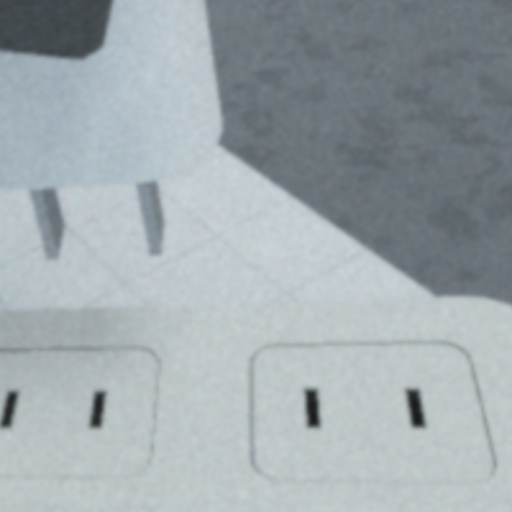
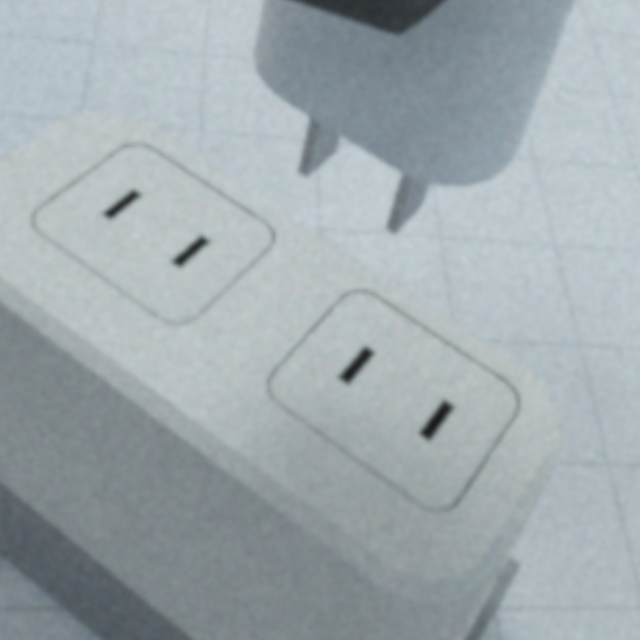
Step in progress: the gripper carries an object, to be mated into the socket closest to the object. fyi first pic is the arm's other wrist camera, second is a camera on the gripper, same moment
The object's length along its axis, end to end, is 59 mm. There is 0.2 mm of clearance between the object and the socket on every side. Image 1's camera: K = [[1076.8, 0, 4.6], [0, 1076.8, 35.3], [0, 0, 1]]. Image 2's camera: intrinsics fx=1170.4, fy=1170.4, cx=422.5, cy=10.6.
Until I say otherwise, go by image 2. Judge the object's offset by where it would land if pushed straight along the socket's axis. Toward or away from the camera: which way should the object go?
Toward the camera
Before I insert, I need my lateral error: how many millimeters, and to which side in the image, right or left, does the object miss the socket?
11.8 mm, left
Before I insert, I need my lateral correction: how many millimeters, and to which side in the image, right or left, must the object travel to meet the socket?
11.8 mm, right
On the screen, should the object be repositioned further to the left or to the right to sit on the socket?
It should be repositioned further to the right.
